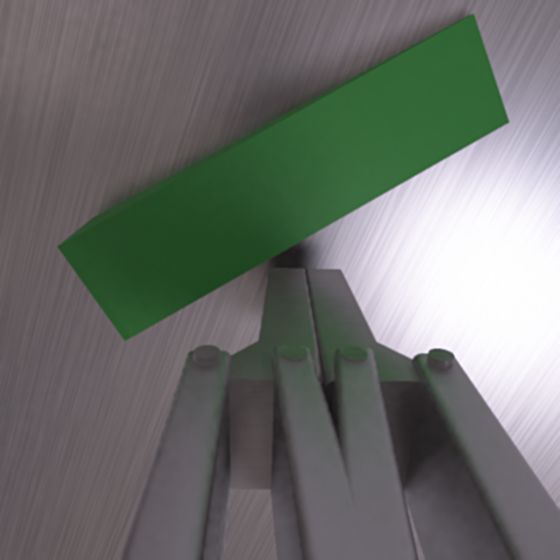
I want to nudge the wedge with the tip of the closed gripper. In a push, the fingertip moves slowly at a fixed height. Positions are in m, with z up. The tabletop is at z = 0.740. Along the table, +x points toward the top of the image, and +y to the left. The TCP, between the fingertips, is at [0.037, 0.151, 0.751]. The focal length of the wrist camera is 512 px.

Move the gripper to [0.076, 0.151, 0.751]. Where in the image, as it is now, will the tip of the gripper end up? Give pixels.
[306, 166]

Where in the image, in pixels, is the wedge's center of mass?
[243, 202]

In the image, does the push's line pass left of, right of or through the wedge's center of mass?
Right of it

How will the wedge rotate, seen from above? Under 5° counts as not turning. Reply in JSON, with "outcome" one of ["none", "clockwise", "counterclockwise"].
{"outcome": "counterclockwise"}
